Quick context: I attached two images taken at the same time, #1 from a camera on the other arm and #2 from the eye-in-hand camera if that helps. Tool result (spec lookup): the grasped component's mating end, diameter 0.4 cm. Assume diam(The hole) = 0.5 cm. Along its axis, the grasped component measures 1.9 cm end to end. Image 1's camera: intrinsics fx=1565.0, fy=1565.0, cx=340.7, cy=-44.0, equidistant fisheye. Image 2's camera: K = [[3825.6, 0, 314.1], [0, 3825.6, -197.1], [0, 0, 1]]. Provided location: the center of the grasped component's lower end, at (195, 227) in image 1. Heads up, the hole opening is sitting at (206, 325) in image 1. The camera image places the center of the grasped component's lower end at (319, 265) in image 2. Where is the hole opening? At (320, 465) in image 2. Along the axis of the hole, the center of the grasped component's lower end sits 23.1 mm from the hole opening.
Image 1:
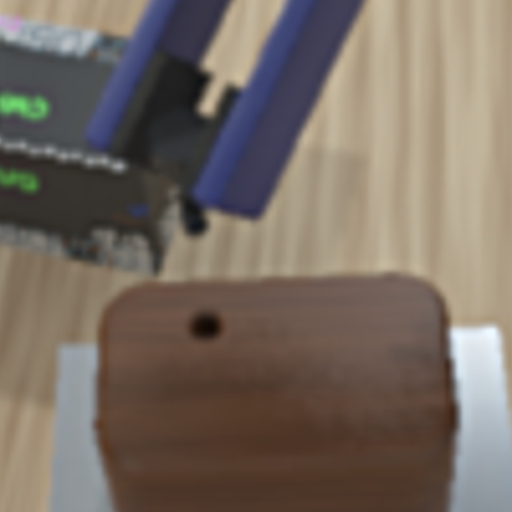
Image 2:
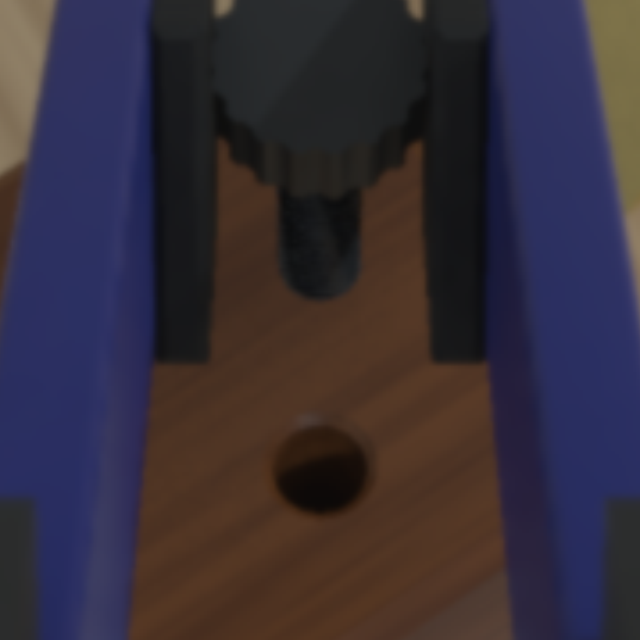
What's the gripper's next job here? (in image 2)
It's lined up and straight, so slide it straight in.
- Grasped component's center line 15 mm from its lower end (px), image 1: (186, 156)
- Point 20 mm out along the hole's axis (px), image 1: (195, 242)
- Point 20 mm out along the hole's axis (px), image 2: (319, 291)
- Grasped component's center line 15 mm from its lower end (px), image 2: (319, 106)
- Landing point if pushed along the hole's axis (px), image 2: (319, 469)
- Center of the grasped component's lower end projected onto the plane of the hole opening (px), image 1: (206, 324)
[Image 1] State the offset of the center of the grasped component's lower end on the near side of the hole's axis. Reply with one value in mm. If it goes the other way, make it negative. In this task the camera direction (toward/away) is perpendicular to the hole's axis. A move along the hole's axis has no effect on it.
-0.2
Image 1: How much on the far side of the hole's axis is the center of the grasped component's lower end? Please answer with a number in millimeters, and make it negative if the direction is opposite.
+0.2
